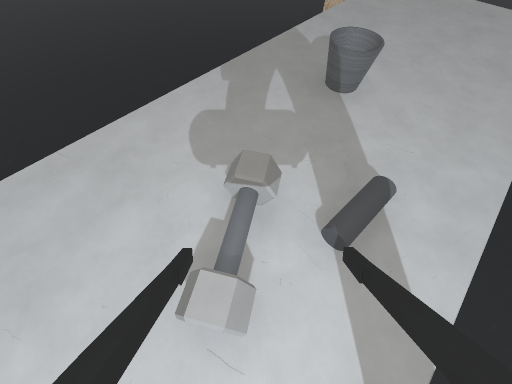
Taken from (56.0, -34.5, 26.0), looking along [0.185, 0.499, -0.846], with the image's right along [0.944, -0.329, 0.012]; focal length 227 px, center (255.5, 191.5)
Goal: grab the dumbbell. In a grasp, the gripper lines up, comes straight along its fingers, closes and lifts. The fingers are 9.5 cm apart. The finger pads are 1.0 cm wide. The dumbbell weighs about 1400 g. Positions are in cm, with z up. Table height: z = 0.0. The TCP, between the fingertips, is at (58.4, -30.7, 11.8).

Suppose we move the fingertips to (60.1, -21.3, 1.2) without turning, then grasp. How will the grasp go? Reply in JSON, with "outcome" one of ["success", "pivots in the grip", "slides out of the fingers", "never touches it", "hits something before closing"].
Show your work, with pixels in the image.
Open fingertips: (211, 204) and (287, 203)
Their height above the table: 1.2 cm
Way in: clear.
The fingers overlap it by 4.5 cm from their tips.
Width at the pads: 4.2 cm
Once gripped, the pads press on it about 10° from head-on.
Weight: about 1400 g
Center of mass: (237, 230)
That's more twist than the pads can resist.
Answer: {"outcome": "pivots in the grip"}
